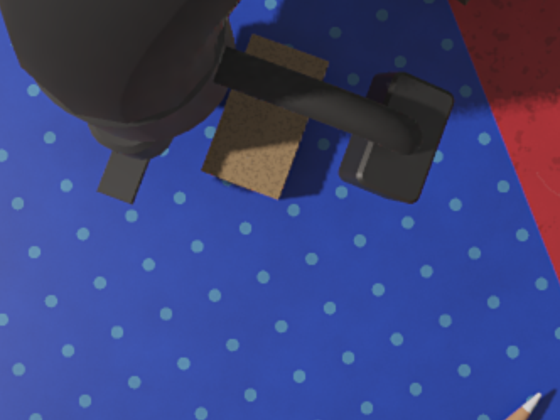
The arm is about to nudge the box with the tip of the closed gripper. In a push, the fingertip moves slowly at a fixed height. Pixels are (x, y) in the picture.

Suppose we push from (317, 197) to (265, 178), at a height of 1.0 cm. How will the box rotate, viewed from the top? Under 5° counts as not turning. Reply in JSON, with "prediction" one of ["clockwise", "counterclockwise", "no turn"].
{"prediction": "clockwise"}
